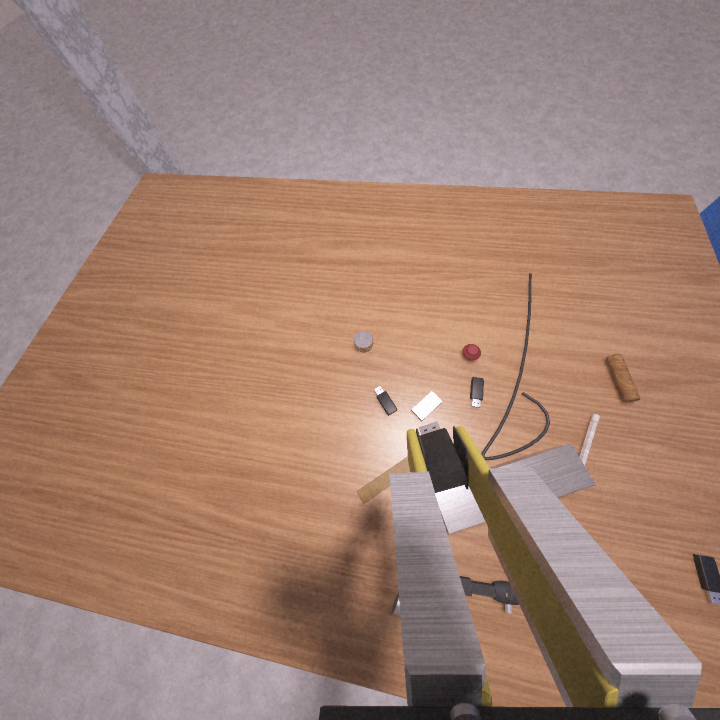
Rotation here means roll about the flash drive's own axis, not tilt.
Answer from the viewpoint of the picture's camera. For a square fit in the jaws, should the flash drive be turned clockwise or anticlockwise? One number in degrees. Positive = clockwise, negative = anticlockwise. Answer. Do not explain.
16
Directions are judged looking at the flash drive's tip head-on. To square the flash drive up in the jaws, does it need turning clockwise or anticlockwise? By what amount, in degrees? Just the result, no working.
16° anticlockwise
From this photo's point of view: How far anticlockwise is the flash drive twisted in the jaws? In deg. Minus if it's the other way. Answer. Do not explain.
16
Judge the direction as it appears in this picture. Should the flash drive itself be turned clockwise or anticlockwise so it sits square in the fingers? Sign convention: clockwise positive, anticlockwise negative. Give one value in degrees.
16
